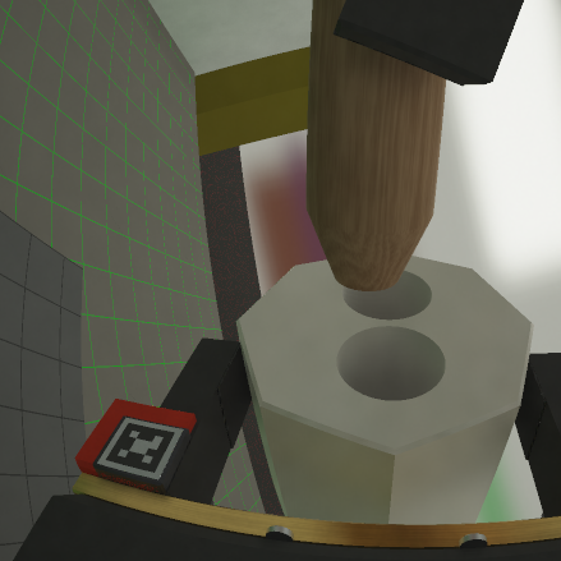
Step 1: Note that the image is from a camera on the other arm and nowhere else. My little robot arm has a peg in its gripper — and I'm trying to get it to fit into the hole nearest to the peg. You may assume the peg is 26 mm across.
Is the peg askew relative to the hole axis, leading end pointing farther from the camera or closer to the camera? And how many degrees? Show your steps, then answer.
If it were straight, the peg would be seen about 57° from end-on
It's seen about 62° from end-on
Its tail end leans 62 - 57 = 5° farther from the camera, so its leading end points closer to the camera
Answer: Closer, 5°
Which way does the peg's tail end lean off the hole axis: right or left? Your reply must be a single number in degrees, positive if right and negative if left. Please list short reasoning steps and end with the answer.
Leading end at [366, 275]
30 mm back along its center line: [373, 138]
If it were straight, that would be at [370, 141]
The difference has a component of 2.8 px right
At about 5.2 px/mm, that's 2.8 / 5.2 = 0.5 mm
Its tail end leans asin(0.5 / 30) = 1° that way, so its leading end points left
Answer: 1
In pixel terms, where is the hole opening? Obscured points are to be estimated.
[391, 360]
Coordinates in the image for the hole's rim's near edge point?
[391, 400]
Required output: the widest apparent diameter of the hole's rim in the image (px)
109 px
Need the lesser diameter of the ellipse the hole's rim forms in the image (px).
74 px
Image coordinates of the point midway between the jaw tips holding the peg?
[386, 63]
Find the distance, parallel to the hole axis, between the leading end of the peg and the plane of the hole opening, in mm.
24.4 mm
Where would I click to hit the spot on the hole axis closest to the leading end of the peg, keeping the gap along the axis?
[396, 278]
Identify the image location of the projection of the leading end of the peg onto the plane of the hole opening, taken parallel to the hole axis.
[365, 357]
